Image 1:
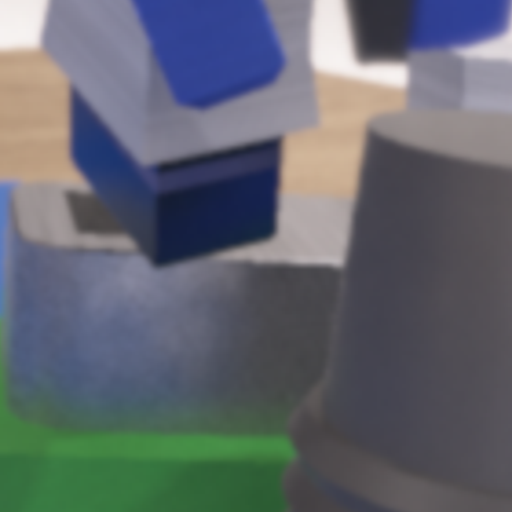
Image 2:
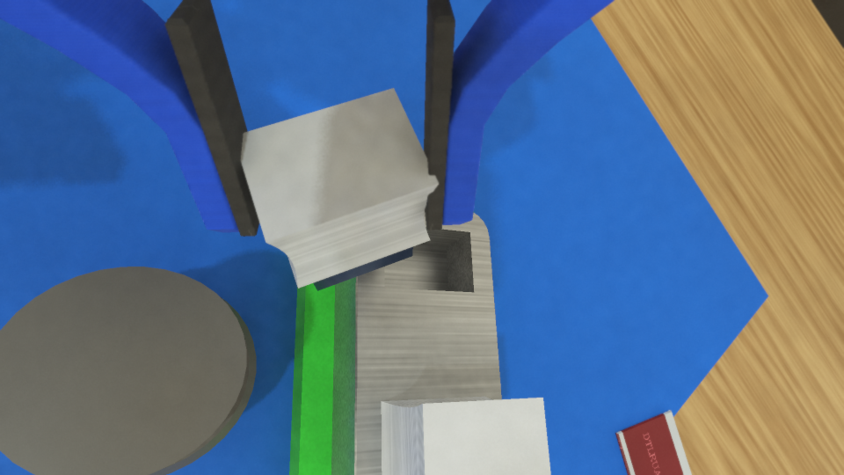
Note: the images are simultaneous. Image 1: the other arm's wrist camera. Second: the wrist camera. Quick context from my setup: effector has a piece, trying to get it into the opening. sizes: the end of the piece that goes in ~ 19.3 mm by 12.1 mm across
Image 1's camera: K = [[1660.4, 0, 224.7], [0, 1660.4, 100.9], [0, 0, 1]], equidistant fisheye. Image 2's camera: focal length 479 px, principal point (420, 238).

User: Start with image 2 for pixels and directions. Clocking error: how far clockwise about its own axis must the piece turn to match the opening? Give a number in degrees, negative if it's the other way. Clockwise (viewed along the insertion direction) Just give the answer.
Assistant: 19

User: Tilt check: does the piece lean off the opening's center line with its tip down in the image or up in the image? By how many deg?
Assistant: 5 deg down

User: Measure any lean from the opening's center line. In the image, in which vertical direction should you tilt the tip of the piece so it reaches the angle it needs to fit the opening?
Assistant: Up

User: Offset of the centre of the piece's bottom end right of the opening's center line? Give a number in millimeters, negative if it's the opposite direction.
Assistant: -18.5

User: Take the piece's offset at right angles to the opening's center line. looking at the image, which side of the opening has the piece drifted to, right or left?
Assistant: left

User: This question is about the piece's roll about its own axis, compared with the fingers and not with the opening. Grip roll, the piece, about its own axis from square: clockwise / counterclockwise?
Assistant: Counterclockwise

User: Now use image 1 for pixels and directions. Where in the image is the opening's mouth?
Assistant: (138, 214)

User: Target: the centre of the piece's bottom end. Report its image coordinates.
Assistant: (169, 203)

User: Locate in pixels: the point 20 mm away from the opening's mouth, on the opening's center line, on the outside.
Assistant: (153, 23)

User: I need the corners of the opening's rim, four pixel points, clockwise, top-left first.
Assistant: (62, 190), (191, 197), (222, 241), (77, 234)

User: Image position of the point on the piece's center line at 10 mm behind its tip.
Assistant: (172, 109)

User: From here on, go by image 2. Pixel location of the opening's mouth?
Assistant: (429, 258)

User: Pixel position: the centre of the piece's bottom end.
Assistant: (355, 247)

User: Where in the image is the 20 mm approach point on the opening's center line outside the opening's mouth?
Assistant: (474, 232)

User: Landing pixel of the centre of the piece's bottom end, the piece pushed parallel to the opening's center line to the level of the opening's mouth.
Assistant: (348, 254)

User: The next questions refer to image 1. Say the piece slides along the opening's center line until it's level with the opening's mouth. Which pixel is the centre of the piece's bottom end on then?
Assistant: (165, 256)

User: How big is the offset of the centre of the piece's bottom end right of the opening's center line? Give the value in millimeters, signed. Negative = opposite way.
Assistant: 3.0
